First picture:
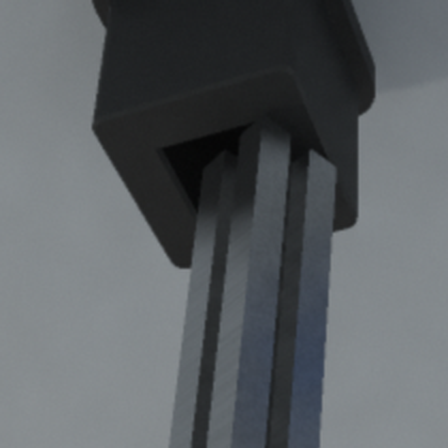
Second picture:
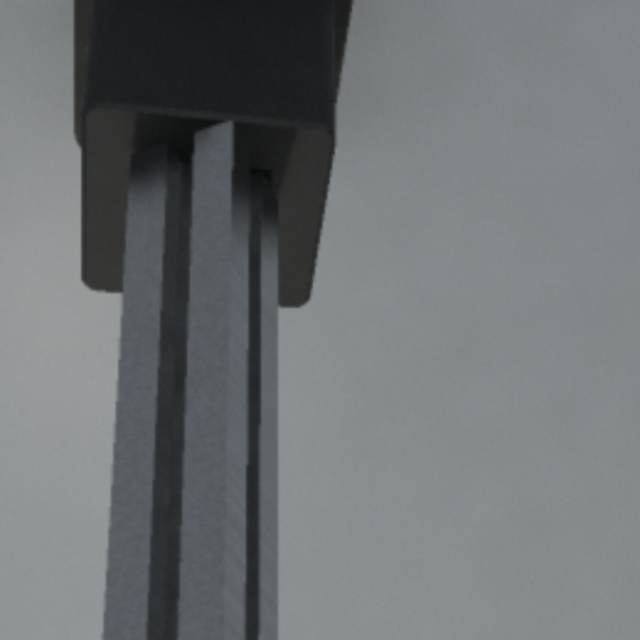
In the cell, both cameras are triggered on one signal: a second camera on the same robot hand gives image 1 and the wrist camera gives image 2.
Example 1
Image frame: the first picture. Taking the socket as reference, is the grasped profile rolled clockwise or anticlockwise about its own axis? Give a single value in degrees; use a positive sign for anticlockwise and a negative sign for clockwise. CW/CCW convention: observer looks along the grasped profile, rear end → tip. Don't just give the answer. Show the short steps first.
Across its tip, its midline runs from (232,142) to (305,193)
Matched to the socket, that would run from (252,132) to (286,202)
So it's rolled about 29° anticlockwise
Answer: 29
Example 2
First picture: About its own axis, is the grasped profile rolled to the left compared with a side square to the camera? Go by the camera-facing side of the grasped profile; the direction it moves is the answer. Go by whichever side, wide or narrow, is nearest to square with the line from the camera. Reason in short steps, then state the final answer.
Across its tip, its midline runs from (232,142) to (305,193)
Square to the camera, that would run from (222,163) to (316,173)
So it's rolled about 36° to the right
Answer: No
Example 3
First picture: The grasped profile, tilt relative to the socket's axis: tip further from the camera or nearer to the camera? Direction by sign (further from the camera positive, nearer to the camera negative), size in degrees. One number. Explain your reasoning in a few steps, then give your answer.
Tip at (269,168)
30 mm back along its center line: (249,391)
If it were straight, that would be at (258,387)
The difference has a component of 4.3 px further from the camera
At about 6.88 px/mm, that's 4.3 / 6.88 = 0.6 mm
Its rear end leans asin(0.6 / 30) = 1° that way, so its tip points nearer to the camera
Answer: -1
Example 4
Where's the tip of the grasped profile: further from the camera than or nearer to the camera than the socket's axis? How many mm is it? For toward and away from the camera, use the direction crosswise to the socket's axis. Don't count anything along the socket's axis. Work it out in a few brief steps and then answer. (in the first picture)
The first picture: tip at (269,168), socket at (229,177)
The second picture: tip at (205,177), socket at (203,215)
Let g be the gap along the axis, d the offset away from the first picture's camera, and s the offset to the right in the first picture
s ≈ 4.3 mm
In the first picture it looks -1.3 mm out along the axis: 0.67 g + 0.74 d - 0.01 s = -1.3
In the second picture it looks 0.1 mm across the axis (right is positive): 0.89 d + 0.45 s = 0.1
Solving: g = 0.4 mm, d = -2.1 mm
Answer: Nearer, 2.1 mm
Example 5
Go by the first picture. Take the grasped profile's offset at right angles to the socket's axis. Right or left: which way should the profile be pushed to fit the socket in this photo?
It should be pushed to the left.
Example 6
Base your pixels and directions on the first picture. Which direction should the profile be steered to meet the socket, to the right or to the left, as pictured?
It should be steered to the left.
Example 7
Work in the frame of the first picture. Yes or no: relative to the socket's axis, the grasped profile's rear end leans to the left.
Yes
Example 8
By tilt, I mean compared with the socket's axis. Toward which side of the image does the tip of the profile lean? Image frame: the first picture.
Right
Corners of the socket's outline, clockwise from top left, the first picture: (161,151), (257,124), (294,202), (202,226)
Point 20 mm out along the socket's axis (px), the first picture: (218,317)
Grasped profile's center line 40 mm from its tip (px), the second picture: (195,541)
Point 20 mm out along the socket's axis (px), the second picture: (197,376)
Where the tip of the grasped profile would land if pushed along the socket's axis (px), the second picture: (205,175)
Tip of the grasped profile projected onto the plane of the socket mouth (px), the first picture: (269,166)
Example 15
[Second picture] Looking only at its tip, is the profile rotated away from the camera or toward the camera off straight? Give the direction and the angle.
Toward the camera, 2°
